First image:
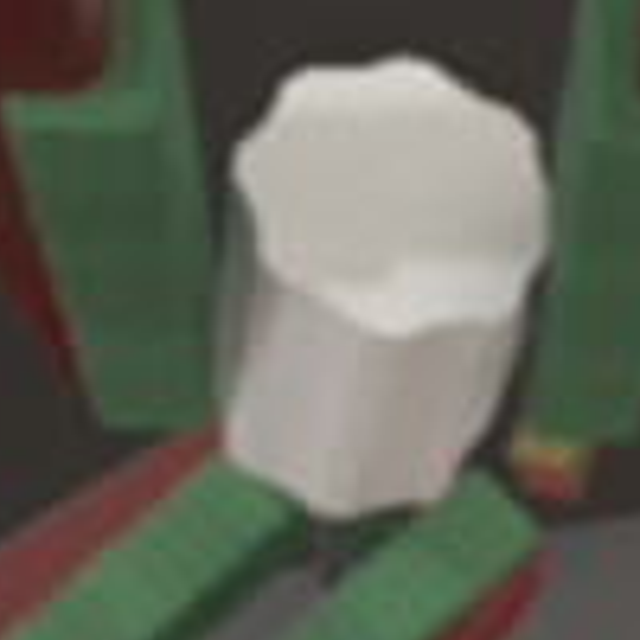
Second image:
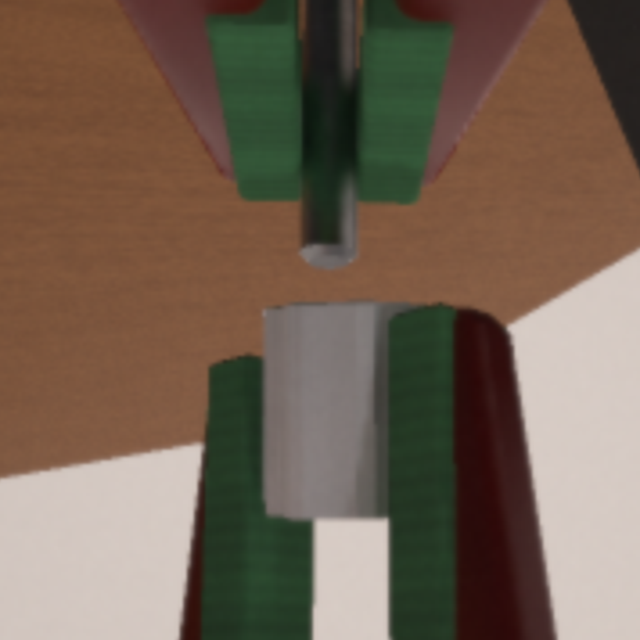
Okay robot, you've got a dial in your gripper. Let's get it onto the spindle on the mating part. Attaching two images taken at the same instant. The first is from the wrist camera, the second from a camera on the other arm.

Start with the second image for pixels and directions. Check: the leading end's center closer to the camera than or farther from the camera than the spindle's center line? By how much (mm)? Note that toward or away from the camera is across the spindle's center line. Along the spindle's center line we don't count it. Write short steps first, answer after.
The second image: leading end at (353, 308), spindle at (328, 262)
The first image: leading end at (347, 393), spindle at (353, 463)
Let g be the gap along the axis, d the offset away from the second image's camera, and s the offset to the right in the second image
s ≈ 2.4 mm
In the second image it looks 4.6 mm out along the axis: 0.94 g + 0.34 d = 4.6
In the first image it looks -0.4 mm across the axis (right is positive): 0.72 d - 0.7 s = -0.4
Solving: g = 4.3 mm, d = 1.8 mm
Answer: Farther, 1.8 mm

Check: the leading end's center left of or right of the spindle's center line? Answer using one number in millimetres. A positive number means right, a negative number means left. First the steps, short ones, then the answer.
Leading end at (353, 308), spindle at (328, 262)
Gap along the axis ≈ 4.2 mm
Pushed straight on, it lands at (353, 268)
Its miss has a component of 24.4 px right
Scale that way ≈ 9.99 px/mm
Offset = 24.4 / 9.99 = 2.4 mm
Answer: 2.4

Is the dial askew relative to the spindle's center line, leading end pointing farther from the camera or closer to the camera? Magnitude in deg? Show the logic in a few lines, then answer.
If it were straight, the dial would be seen about 73° from end-on
It's seen about 85° from end-on
Its rear end leans 85 - 73 = 12° farther from the camera, so its leading end points closer to the camera
Answer: Closer, 12 degrees

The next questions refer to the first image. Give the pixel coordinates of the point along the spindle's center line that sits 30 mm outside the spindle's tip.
(352, 254)

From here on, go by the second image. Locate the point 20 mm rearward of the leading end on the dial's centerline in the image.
(354, 507)

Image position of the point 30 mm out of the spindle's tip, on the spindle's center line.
(326, 564)

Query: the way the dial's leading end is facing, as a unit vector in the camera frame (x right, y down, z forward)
[-0.01, -1.00, -0.01]

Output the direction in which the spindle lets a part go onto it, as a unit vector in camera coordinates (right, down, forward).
[-0.01, -0.98, 0.20]

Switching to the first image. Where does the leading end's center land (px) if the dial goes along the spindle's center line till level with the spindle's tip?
(347, 418)

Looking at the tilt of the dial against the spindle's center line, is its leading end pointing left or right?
Left

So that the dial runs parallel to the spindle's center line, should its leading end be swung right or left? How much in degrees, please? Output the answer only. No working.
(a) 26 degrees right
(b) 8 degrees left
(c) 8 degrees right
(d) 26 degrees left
c
